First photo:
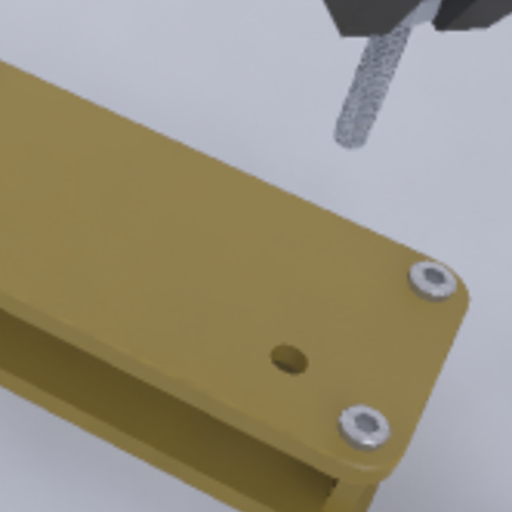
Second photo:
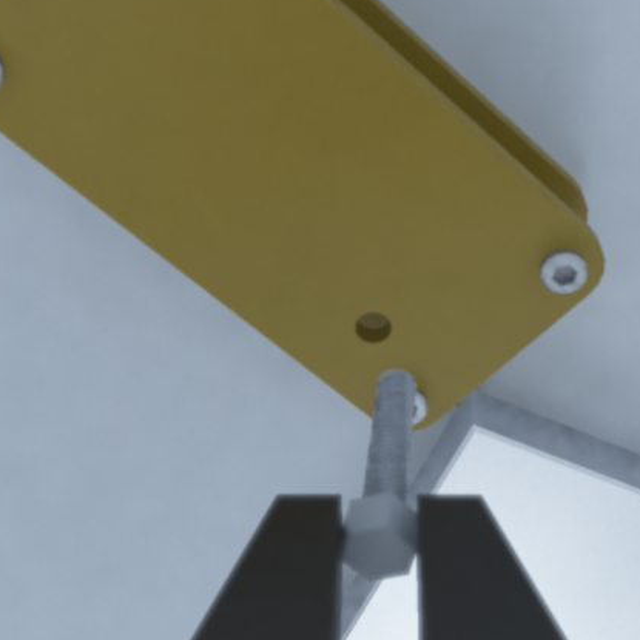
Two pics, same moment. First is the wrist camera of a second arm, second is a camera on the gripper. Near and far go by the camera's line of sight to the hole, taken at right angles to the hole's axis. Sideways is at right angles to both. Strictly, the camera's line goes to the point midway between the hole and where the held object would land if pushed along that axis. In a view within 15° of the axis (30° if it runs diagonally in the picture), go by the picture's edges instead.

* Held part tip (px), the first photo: x=348, y=138
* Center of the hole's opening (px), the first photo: x=289, y=359
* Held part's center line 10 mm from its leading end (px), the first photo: x=373, y=75
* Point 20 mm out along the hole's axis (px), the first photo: x=344, y=252
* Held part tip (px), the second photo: x=397, y=384
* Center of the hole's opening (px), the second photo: x=373, y=327
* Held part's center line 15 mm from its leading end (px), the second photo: x=385, y=482
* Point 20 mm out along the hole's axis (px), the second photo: x=369, y=425
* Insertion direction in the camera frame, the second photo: [0.02, -0.42, 0.91]
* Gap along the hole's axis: 27.2 mm
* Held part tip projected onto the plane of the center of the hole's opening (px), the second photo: x=397, y=253
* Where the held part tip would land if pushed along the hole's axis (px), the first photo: x=276, y=289
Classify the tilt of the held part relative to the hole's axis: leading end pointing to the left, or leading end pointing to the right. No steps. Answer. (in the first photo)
Right
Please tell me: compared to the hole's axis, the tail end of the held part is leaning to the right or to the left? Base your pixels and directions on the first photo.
Left
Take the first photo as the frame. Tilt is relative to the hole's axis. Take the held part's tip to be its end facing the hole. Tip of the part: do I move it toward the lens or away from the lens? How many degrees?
Toward the lens, 2.6°
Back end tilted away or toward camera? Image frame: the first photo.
toward
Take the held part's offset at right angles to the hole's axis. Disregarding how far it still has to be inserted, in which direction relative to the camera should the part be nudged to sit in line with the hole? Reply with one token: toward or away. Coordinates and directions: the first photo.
toward
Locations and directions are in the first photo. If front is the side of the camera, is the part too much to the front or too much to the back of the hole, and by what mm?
Too much to the back, 10.2 mm.
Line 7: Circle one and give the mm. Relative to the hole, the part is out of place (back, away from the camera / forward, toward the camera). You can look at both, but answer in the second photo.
Forward, toward the camera, 11.0 mm
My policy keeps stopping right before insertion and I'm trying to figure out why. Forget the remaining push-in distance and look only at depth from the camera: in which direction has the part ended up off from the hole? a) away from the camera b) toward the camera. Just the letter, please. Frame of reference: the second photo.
b
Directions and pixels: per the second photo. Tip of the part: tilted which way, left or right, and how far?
3.9° to the right
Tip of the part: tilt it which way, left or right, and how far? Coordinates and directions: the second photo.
3.9° to the left
